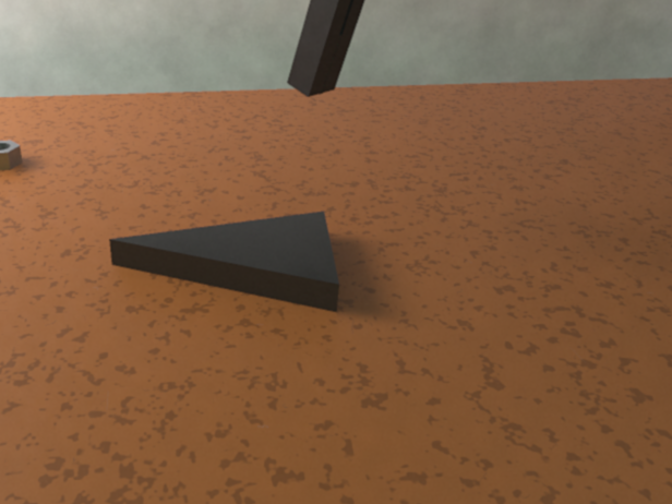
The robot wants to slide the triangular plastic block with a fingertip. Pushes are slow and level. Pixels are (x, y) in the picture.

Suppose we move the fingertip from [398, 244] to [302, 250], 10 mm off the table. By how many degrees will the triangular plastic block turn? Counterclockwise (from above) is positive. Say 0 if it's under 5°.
0
